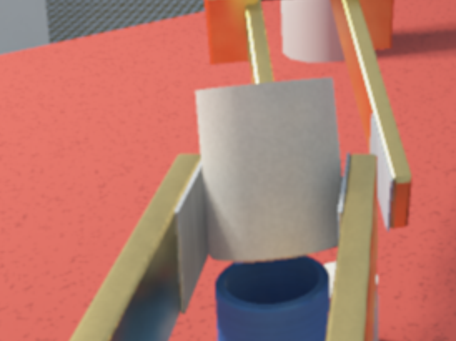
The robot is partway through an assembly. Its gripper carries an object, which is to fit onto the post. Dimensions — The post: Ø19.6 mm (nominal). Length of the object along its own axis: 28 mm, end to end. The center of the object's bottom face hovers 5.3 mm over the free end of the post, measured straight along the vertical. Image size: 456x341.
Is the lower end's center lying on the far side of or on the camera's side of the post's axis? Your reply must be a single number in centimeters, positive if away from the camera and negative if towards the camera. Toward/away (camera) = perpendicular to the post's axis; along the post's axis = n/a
0.04
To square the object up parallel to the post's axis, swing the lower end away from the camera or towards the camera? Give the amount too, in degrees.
20° away
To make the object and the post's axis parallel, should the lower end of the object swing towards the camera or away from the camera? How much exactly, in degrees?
20° away
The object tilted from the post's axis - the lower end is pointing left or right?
Right
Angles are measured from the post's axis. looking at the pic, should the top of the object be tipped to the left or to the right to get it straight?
right
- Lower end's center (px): [279, 248]
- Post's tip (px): [272, 278]
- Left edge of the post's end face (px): [214, 282]
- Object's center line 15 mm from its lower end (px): [271, 159]
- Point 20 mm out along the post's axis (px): [268, 170]
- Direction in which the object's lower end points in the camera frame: [0.10, 0.99, -0.09]
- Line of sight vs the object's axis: 82°
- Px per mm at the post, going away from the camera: 3.1
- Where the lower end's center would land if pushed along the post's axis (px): [280, 276]
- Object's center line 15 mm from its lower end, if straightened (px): [276, 166]
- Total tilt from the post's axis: 20°
